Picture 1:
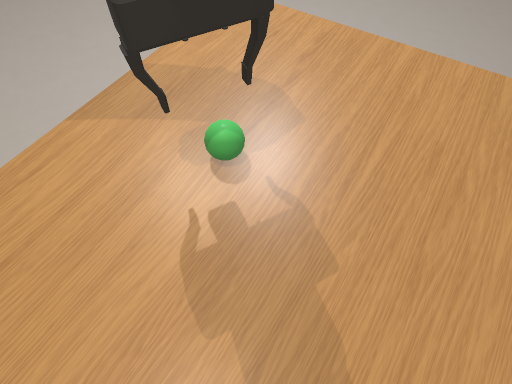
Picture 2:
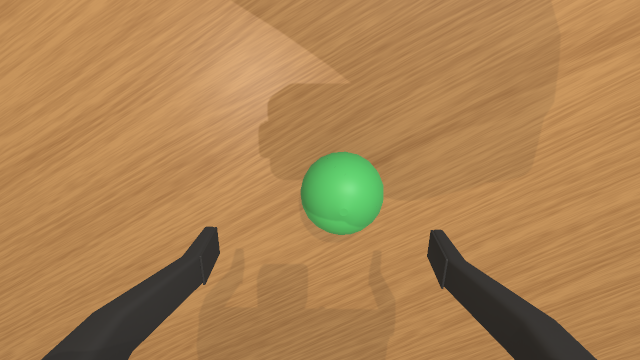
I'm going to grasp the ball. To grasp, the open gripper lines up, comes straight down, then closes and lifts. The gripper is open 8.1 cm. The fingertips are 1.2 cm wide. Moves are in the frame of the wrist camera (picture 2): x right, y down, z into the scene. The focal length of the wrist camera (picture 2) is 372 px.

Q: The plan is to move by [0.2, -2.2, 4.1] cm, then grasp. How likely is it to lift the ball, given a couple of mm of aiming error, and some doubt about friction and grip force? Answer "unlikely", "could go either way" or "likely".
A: unlikely

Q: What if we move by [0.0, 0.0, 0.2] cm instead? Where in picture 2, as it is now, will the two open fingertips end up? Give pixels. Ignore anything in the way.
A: [220, 239] and [426, 242]

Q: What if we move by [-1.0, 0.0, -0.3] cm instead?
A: [189, 241] and [403, 244]

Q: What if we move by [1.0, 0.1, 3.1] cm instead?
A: [258, 231] and [431, 233]

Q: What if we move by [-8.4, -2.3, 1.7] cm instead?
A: [34, 181] and [221, 184]

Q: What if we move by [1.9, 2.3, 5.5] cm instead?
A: [281, 266] and [433, 268]

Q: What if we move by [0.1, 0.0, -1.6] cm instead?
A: [208, 247] and [444, 250]

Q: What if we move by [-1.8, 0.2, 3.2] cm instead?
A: [198, 234] and [369, 236]
